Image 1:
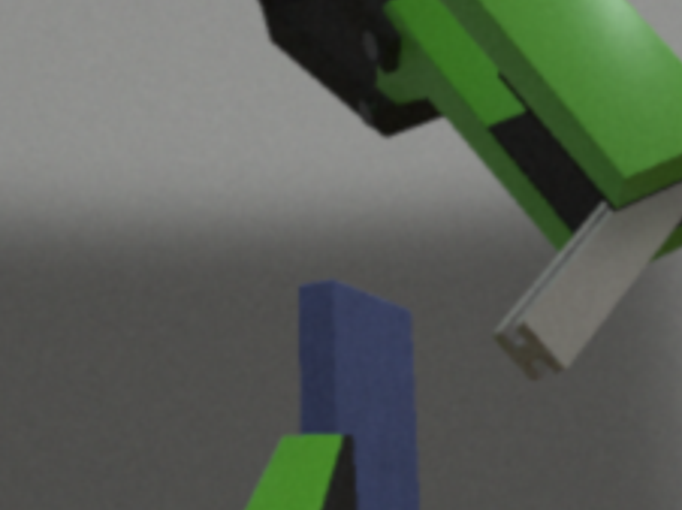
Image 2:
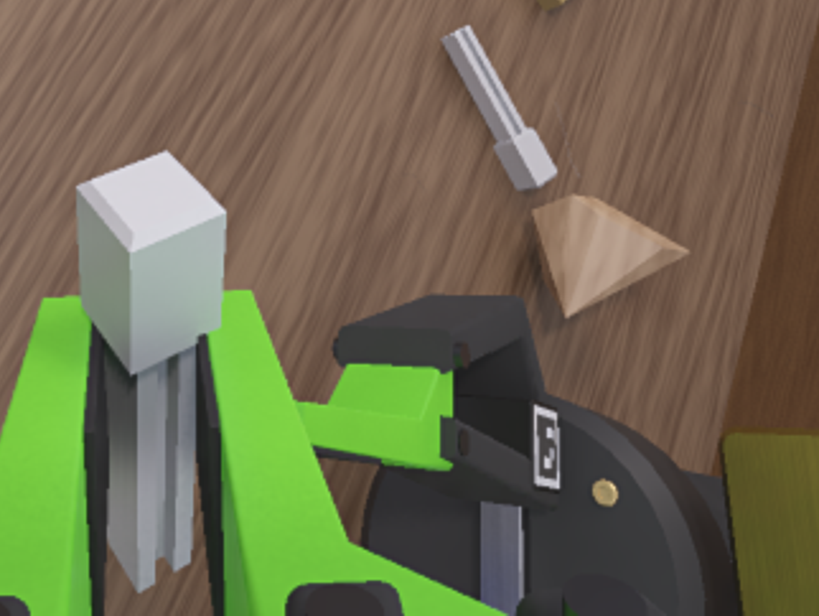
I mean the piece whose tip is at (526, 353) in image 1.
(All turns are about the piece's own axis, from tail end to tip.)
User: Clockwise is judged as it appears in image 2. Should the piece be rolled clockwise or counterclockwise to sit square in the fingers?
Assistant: clockwise
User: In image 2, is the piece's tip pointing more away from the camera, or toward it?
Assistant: away
